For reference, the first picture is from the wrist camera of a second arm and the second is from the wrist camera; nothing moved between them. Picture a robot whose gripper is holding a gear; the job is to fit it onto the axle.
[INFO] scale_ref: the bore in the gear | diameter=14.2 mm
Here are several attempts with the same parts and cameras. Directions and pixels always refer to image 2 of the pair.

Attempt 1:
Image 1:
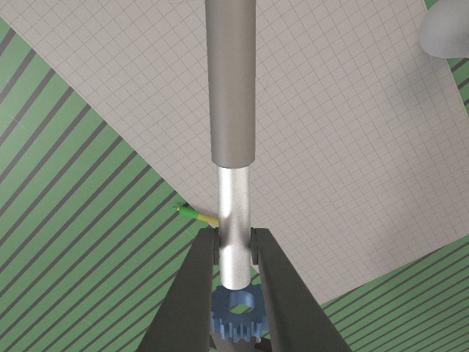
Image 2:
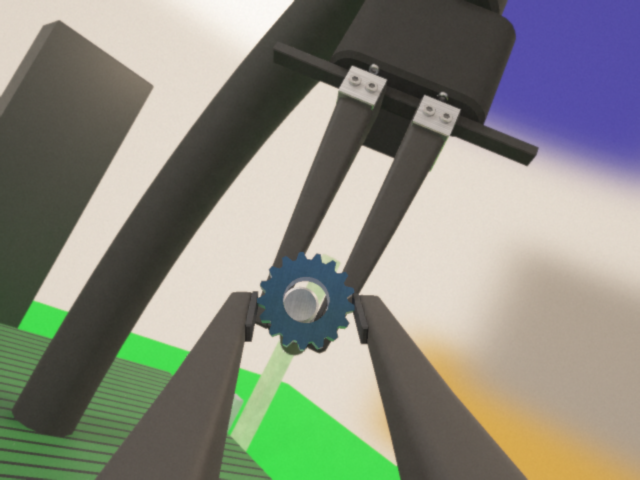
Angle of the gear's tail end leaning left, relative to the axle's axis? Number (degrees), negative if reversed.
+0.2

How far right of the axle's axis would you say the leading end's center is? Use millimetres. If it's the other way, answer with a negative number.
+1.3

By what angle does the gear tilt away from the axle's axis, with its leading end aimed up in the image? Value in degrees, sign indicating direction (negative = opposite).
+2.1

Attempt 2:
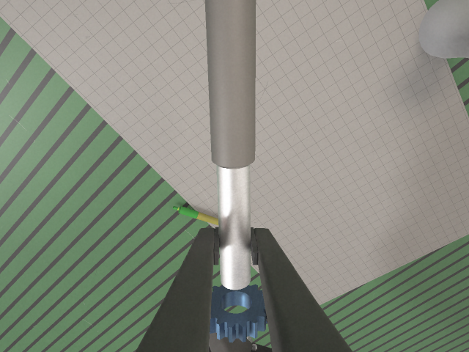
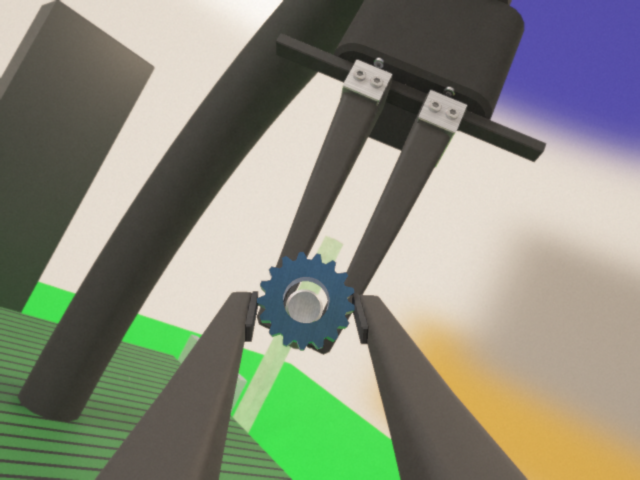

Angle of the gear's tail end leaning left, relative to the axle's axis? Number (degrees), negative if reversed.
0.0

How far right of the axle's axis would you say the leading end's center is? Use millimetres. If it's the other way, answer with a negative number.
0.0

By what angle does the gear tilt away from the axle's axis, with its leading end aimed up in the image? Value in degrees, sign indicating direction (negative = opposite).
0.0

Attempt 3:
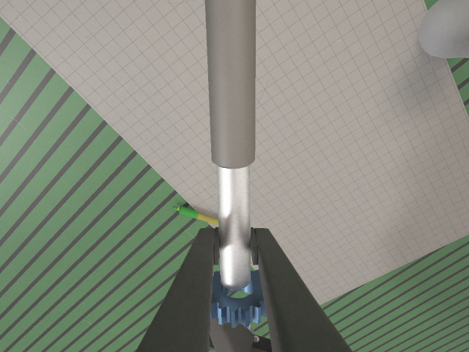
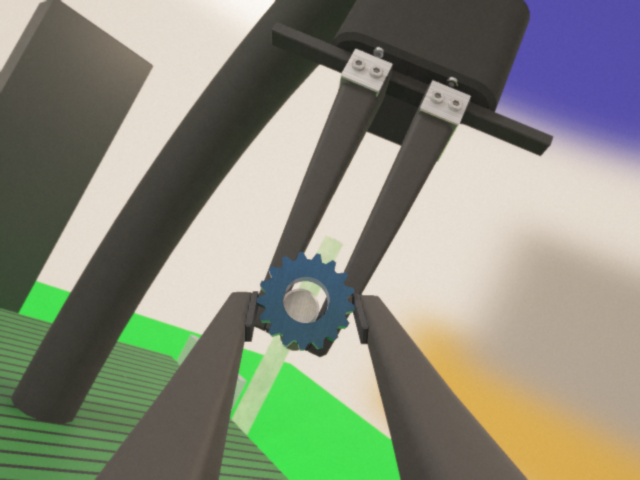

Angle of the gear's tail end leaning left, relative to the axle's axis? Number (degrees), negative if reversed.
0.0

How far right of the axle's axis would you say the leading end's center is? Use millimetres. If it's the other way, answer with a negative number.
+1.8

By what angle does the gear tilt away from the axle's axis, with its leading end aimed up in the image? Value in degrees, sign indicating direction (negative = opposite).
0.0

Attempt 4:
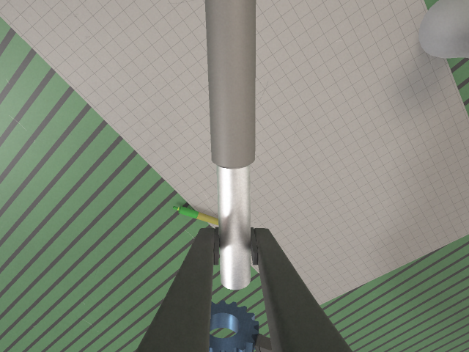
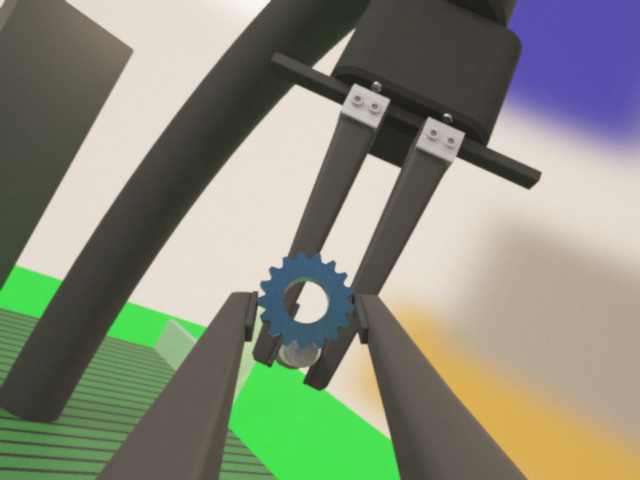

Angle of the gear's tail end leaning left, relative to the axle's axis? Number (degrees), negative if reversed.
+2.4

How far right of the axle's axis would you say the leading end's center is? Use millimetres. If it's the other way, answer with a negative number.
+0.1

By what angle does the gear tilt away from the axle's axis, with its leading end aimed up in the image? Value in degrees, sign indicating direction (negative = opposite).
-1.8

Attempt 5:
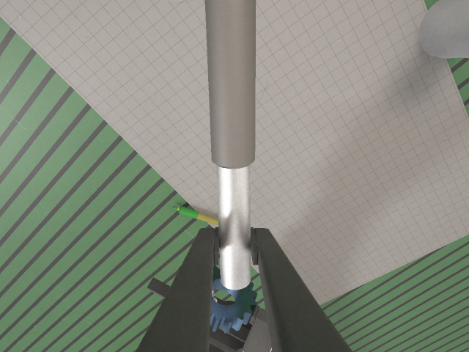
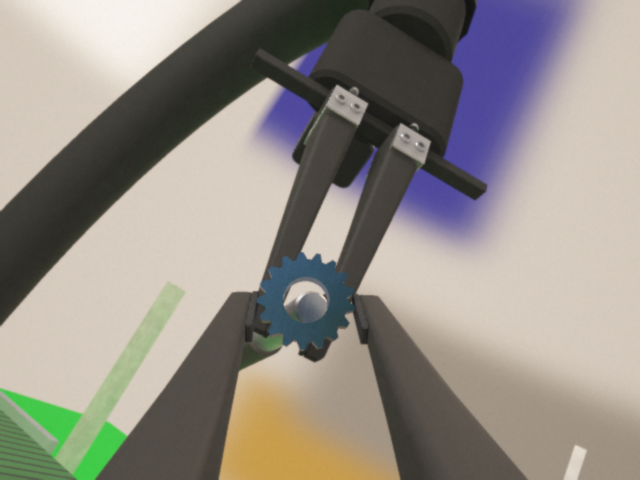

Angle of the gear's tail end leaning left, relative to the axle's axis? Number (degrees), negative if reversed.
+18.0

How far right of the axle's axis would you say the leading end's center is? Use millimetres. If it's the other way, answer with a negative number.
-5.3

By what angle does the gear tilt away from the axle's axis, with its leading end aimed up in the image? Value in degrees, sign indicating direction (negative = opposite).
+6.1

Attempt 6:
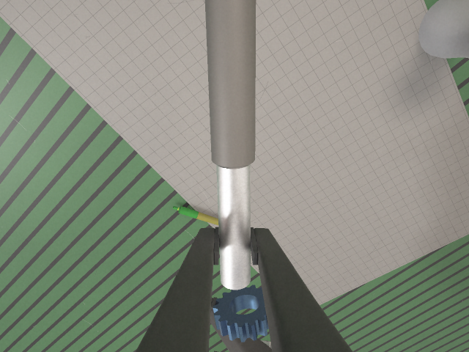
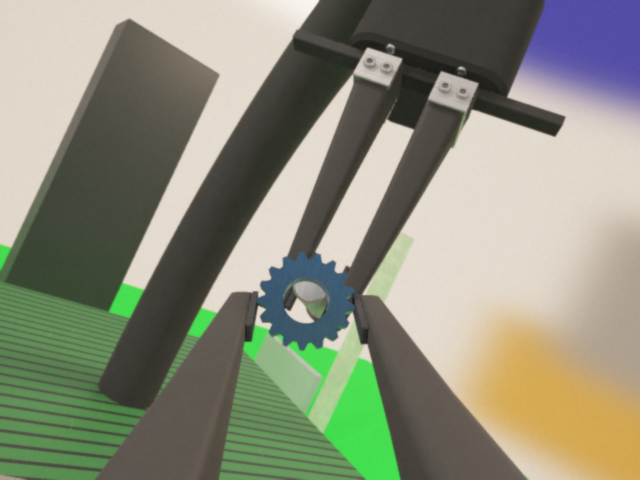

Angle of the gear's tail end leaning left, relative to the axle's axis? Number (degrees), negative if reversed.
-8.3

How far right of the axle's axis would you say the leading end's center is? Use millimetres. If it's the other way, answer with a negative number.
+0.5

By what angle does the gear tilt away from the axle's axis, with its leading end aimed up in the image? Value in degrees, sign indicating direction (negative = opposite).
-0.2
